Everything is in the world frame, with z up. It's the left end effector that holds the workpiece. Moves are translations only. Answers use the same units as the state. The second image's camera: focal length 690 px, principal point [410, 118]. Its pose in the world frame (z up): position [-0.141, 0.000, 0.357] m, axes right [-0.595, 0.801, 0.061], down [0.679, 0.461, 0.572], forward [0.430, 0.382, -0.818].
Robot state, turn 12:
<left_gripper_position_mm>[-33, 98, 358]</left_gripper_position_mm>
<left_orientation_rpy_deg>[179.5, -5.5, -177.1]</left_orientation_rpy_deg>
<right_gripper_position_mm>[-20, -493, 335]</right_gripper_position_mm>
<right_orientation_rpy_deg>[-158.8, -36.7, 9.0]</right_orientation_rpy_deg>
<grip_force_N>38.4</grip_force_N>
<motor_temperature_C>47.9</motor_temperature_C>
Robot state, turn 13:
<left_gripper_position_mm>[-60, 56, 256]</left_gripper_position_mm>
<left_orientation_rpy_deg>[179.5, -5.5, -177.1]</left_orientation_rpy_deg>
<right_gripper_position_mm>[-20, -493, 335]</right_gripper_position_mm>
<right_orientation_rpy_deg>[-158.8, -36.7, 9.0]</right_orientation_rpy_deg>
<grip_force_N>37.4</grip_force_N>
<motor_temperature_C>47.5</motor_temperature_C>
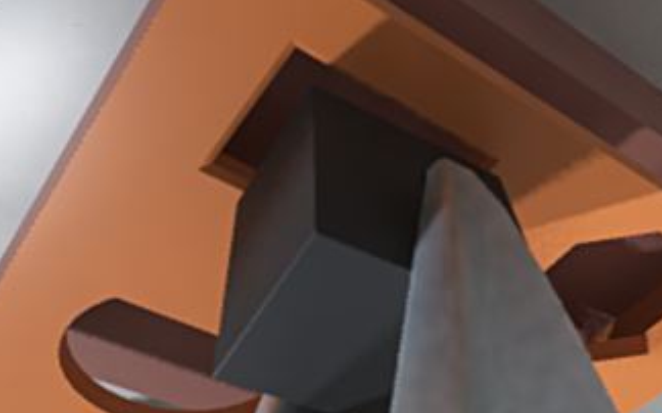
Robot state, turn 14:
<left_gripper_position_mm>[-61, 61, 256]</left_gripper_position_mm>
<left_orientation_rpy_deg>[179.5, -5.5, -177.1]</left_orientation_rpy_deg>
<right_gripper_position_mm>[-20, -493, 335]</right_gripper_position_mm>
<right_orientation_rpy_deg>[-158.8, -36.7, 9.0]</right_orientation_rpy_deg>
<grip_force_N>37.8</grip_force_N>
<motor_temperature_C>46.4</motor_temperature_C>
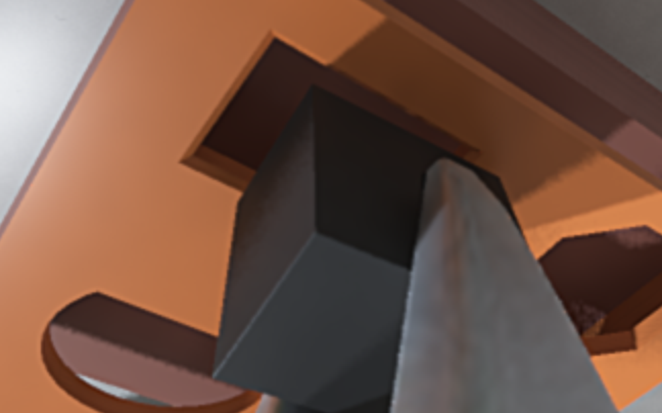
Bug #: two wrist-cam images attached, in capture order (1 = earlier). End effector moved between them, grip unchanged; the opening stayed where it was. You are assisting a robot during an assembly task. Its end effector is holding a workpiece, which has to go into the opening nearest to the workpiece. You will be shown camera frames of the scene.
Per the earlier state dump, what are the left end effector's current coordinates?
[-61, 61, 256]

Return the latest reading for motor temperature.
46.4 C

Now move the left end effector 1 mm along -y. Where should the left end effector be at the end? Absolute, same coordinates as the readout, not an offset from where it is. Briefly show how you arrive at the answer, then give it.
Now at [-61, 61, 256]
Move by [0, -1, 0]
x: -61 + 0 = -61
y: 61 - 1 = 60
z: 256 + 0 = 256
=> [-61, 60, 256]

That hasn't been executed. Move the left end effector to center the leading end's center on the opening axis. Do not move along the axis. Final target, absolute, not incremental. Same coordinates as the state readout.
[-61, 50, 256]

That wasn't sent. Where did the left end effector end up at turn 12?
[-33, 98, 358]
